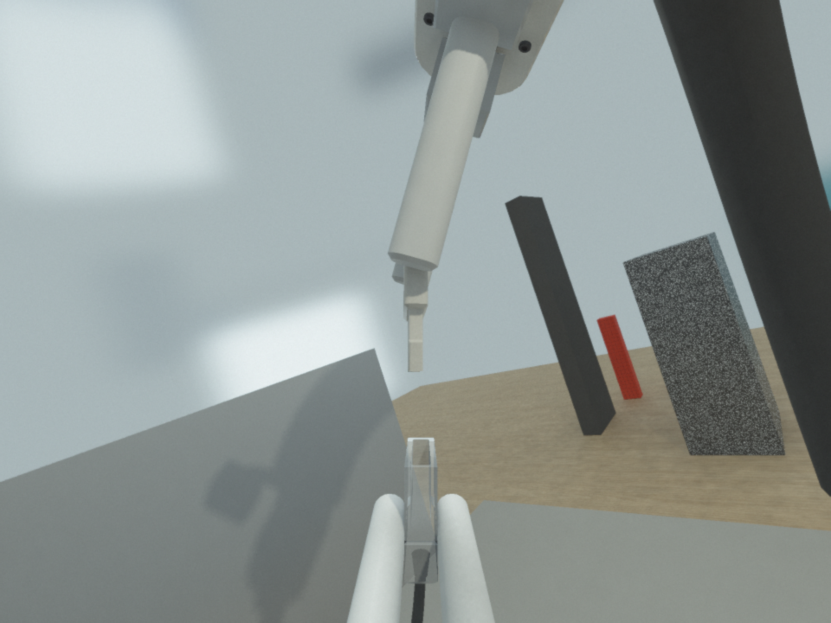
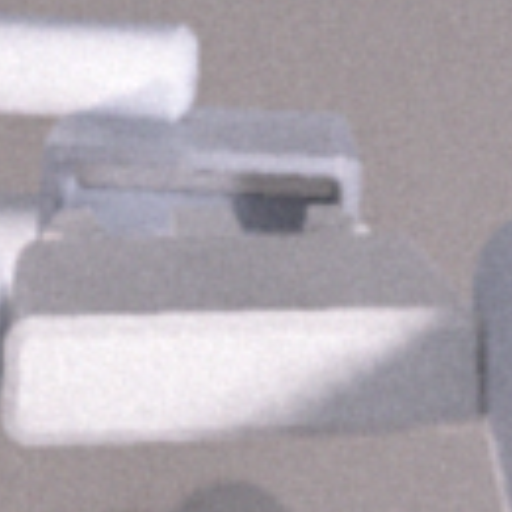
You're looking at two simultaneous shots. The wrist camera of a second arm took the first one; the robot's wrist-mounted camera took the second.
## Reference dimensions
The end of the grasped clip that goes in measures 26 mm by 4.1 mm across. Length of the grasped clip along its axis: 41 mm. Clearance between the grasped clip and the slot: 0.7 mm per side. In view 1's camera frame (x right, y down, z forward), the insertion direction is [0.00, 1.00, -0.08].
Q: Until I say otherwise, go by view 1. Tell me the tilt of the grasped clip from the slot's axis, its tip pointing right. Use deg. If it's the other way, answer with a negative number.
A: 0
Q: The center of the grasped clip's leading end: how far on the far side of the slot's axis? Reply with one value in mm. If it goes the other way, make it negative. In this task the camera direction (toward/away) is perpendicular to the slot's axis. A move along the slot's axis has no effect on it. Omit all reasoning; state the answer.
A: 0.5
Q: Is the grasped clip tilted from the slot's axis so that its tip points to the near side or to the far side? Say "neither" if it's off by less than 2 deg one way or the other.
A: near side
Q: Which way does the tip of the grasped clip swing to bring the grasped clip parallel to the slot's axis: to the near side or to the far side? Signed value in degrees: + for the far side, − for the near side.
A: 6
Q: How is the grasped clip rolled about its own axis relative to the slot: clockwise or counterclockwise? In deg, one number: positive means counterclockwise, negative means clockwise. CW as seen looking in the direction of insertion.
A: 3
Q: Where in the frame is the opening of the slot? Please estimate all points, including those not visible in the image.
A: [420, 450]
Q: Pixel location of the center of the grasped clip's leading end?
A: [414, 371]
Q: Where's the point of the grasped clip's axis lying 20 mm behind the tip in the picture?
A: [414, 308]
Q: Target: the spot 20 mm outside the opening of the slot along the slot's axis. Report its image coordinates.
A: [420, 384]
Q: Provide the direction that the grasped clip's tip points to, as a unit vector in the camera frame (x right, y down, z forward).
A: [0.00, 0.98, -0.18]
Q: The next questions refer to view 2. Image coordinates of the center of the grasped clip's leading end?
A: [199, 232]
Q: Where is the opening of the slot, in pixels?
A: [199, 200]
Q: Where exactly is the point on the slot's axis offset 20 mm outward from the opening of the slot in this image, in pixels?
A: [193, 246]
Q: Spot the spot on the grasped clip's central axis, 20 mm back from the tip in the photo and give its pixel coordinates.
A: [220, 291]
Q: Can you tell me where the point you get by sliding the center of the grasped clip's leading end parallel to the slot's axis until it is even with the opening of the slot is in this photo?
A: [205, 178]
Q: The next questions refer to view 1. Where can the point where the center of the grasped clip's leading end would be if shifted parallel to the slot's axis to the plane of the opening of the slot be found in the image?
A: [414, 450]
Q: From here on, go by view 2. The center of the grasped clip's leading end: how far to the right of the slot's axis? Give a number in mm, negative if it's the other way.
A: 0.5
